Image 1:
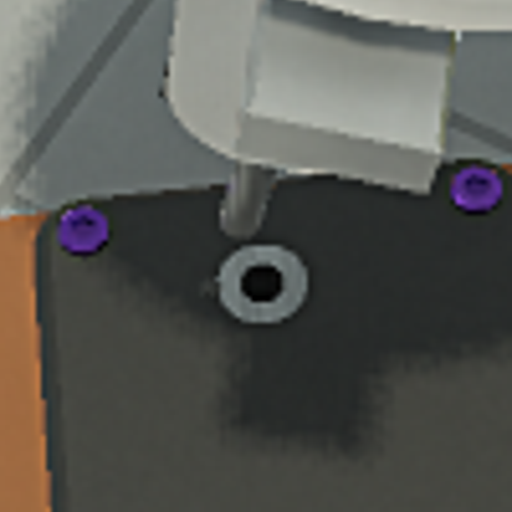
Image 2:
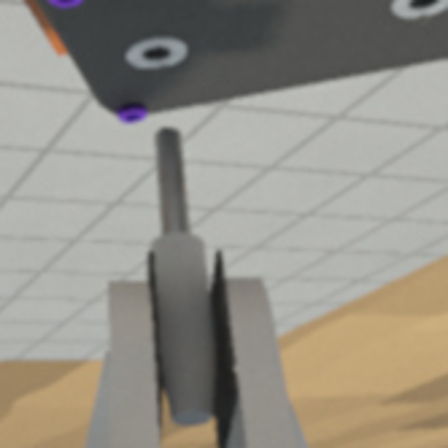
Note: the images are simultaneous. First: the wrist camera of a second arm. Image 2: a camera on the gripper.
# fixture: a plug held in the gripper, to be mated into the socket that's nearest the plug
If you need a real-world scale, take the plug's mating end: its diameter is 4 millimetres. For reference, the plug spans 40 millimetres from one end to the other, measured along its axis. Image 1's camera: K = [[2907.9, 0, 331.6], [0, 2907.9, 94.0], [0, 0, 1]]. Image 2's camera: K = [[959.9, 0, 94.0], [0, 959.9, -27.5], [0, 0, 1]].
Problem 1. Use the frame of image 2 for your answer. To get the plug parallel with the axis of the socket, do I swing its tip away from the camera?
No

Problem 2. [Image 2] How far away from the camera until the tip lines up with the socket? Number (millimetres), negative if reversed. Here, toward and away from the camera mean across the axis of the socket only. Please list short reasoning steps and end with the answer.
Image 2: tip at [167, 131], socket at [156, 53]
Image 1: tip at [238, 224], socket at [262, 283]
Let g be the gap along the axis, d the offset away from image 2's camera, and s the offset to the right in image 2
s ≈ 0.0 mm
In image 2 it looks 11.4 mm out along the axis: 0.88 g + 0.47 d = 11.4
In image 1 it looks -2.0 mm across the axis (right is positive): -1.0 d - 0.08 s = -2.0
Solving: g = 11.9 mm, d = 2.0 mm
=> -2.0

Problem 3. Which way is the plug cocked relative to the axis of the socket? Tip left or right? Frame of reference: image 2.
Right
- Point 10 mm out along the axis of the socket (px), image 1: [259, 234]
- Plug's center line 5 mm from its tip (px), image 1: [246, 196]
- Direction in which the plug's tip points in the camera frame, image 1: [-0.19, 0.56, 0.81]
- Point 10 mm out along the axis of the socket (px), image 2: [165, 114]
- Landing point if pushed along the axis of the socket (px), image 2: [157, 59]
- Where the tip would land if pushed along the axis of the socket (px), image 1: [242, 283]
